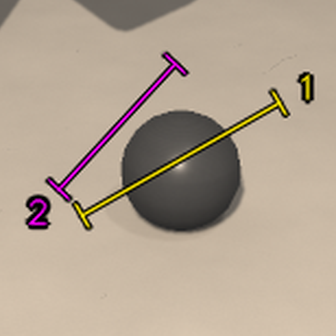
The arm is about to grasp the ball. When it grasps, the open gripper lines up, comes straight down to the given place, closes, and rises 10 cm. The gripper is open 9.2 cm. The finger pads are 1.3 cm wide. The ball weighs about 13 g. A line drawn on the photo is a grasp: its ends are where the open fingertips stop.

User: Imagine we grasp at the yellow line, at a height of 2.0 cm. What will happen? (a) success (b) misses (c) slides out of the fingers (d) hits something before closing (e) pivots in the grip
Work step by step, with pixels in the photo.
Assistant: Open fingertips: (82, 215) and (279, 103)
Way in: clear.
The fingers overlap it by 1.4 cm from their tips.
Width at the pads: 3.3 cm
Once gripped, the pads press on it about 10° from head-on.
Weight: about 13 g
Center of mass: (181, 170), 0.1 cm horizontally from the middle of where it's gripped
The pads can hold that.
Answer: a
